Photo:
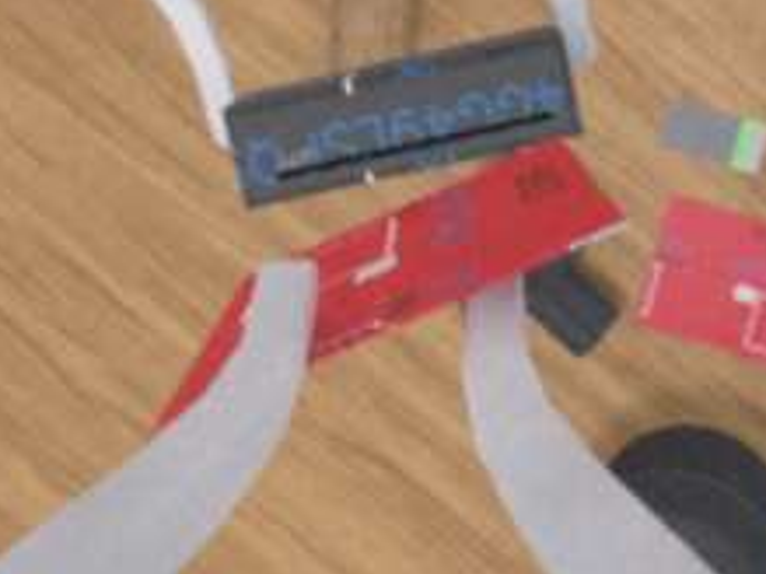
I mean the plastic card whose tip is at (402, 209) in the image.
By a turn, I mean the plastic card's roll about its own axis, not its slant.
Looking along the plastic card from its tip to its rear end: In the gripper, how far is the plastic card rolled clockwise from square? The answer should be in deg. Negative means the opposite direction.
26
